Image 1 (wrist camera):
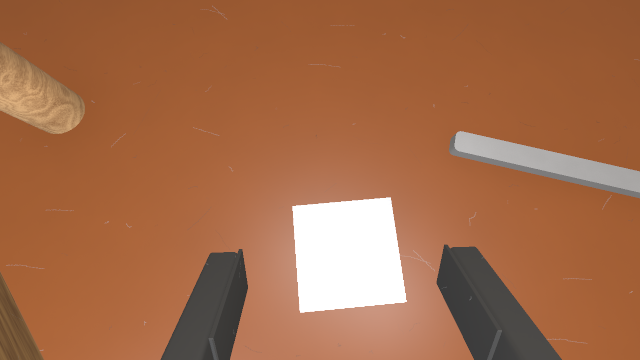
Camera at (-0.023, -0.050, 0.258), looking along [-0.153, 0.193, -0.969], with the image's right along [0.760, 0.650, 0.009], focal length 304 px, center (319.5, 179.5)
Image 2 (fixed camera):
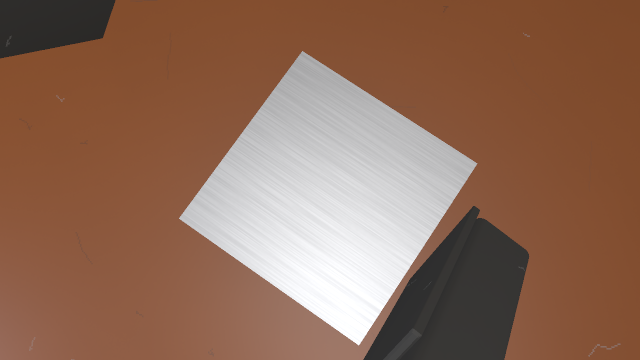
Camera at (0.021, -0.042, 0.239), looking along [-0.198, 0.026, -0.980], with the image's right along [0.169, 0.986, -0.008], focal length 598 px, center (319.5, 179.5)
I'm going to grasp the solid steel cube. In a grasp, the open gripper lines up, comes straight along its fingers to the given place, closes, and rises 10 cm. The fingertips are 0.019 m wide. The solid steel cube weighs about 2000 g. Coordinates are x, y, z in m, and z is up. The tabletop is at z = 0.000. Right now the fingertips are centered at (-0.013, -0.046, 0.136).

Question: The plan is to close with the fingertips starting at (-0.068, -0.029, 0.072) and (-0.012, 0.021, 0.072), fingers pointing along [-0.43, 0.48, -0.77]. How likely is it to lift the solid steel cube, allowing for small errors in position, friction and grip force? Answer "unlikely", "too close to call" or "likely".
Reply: unlikely
